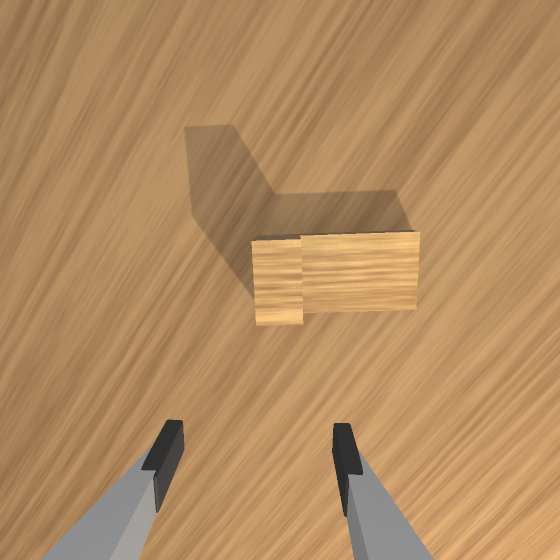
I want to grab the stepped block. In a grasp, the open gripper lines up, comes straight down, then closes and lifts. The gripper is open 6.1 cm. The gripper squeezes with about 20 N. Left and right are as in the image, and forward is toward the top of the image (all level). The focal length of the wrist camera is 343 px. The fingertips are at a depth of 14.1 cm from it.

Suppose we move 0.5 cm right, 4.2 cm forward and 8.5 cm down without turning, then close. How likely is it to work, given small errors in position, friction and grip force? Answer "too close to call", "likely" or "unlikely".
too close to call

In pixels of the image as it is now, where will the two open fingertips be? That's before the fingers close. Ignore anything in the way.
(227, 287) and (325, 288)
